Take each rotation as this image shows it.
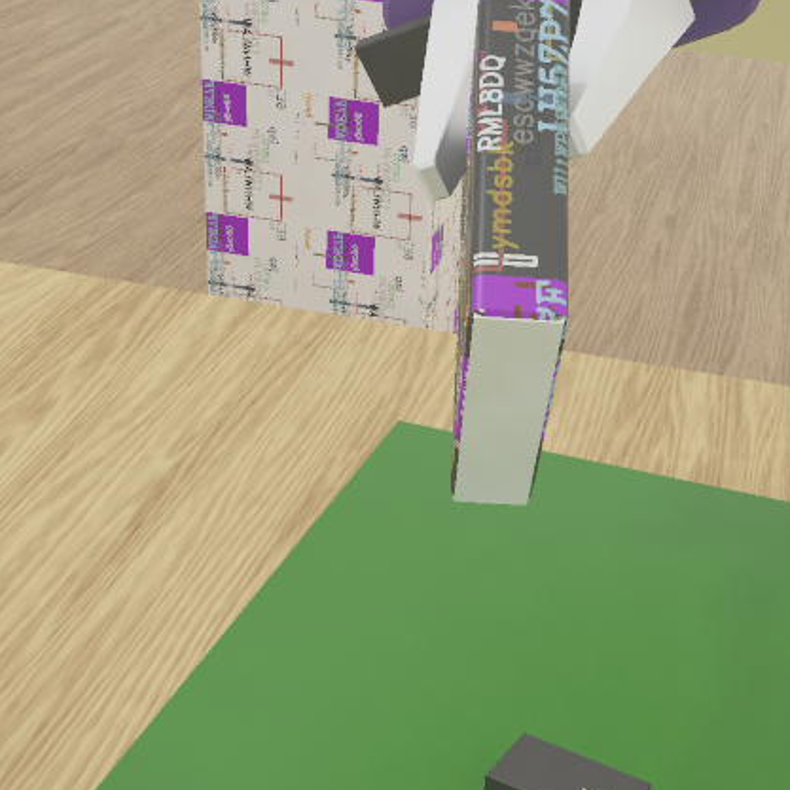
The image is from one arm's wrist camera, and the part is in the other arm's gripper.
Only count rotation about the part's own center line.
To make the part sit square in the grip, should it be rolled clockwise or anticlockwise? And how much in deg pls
anticlockwise, 31°
